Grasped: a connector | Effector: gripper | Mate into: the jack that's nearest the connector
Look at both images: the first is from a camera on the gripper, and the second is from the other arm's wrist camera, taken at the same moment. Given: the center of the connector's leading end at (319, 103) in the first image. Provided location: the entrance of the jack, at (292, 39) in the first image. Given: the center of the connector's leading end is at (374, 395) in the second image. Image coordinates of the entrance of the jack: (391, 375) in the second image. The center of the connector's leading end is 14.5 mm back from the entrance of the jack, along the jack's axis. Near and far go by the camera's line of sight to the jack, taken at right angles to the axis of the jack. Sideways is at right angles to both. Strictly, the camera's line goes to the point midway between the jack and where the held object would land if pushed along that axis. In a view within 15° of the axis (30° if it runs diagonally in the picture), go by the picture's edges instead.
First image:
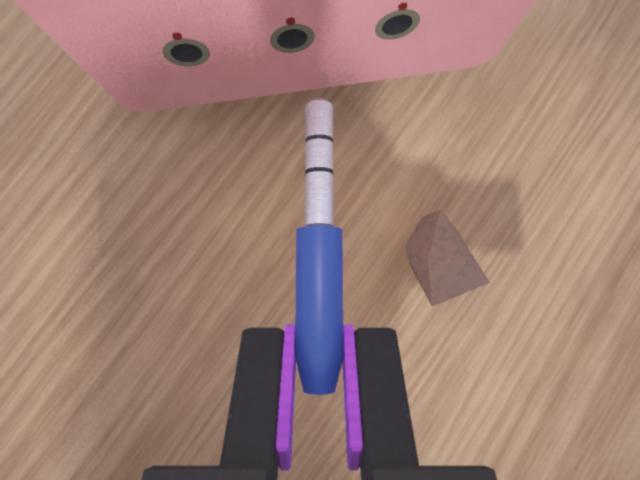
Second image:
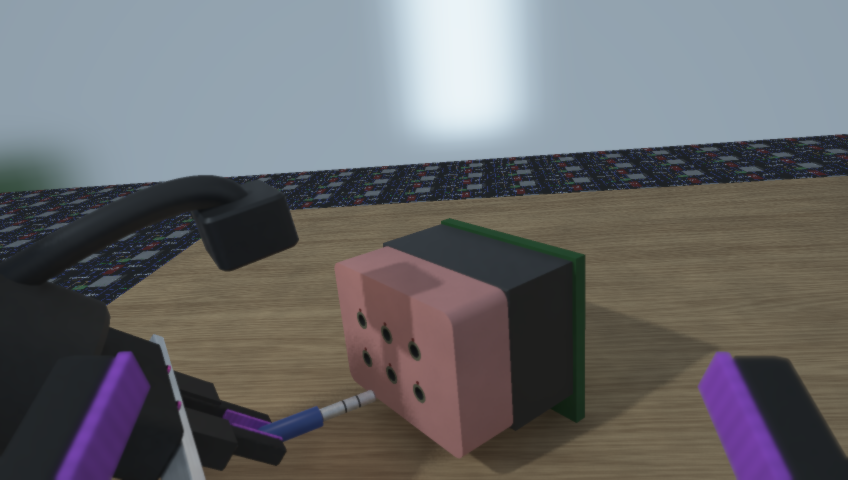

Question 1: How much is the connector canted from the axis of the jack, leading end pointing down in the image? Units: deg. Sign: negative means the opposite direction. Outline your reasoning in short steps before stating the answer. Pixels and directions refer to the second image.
Leading end at (374, 395)
50 mm back along its center line: (280, 431)
If it were straight, that would be at (285, 439)
The difference has a component of 9.6 px up in the image
At about 2.15 px/mm, that's 9.6 / 2.15 = 4.5 mm
Its rear end leans asin(4.5 / 50) = 5° that way, so its leading end points down in the image
Answer: 5
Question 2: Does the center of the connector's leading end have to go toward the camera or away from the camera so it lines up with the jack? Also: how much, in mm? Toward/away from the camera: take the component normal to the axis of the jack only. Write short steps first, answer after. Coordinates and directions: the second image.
The second image: leading end at (374, 395), jack at (391, 375)
The first image: leading end at (319, 103), jack at (292, 39)
Let g be the gap along the axis, d the offset away from the second image's camera, and s the offset downward in the second image
s ≈ 5.3 mm
In the second image it looks 12.4 mm out along the axis: 0.9 g + 0.44 d = 12.4
In the first image it looks 4.0 mm across the axis (right is positive): -0.82 d + 0.57 s = 4.0
Solving: g = 14.4 mm, d = -1.2 mm
Answer: Away, 1.2 mm
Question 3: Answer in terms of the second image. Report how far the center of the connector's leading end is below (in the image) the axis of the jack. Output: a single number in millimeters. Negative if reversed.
5.3
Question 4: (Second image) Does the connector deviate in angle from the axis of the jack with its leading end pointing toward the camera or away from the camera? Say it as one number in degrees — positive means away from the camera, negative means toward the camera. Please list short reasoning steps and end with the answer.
Leading end at (374, 395)
50 mm back along its center line: (280, 431)
If it were straight, that would be at (285, 439)
The difference has a component of 3.2 px away from the camera
At about 0.57 px/mm, that's 3.2 / 0.57 = 5.6 mm
Its rear end leans asin(5.6 / 50) = 6° that way, so its leading end points toward the camera
Answer: -6
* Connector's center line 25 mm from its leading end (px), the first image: (319, 207)
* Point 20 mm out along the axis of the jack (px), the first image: (304, 121)
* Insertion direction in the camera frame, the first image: [-0.14, -0.98, 0.14]
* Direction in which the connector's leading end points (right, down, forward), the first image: [0.00, -0.99, 0.14]
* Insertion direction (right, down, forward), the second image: [0.78, -0.27, 0.56]
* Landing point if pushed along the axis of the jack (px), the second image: (396, 383)
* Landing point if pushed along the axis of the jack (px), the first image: (310, 46)
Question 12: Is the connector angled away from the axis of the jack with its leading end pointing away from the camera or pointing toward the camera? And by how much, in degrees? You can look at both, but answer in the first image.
Away, 1 degree
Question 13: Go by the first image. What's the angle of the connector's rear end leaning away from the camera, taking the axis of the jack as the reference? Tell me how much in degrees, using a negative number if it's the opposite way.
-1
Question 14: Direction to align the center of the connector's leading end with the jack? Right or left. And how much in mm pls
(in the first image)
Left, 3.9 mm
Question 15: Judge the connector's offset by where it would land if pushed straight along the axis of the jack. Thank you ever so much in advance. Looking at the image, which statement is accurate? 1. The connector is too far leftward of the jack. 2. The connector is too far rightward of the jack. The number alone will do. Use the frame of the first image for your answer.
2
